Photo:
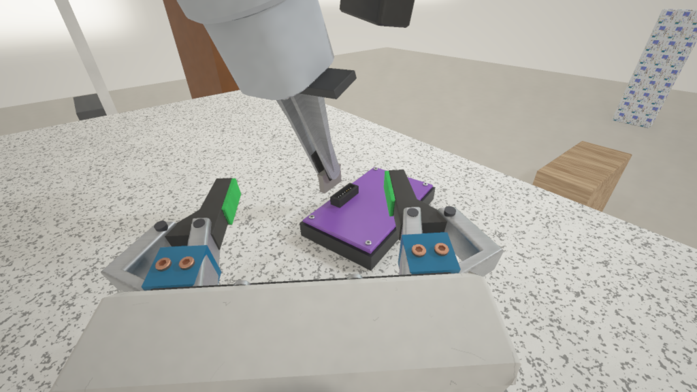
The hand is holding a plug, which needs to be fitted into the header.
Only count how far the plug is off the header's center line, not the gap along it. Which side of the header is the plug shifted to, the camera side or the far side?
The far side, 4 mm.

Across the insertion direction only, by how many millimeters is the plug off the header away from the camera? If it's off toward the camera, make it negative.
+4 mm

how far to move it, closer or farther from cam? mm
closer, 4 mm

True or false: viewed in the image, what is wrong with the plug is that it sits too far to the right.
False
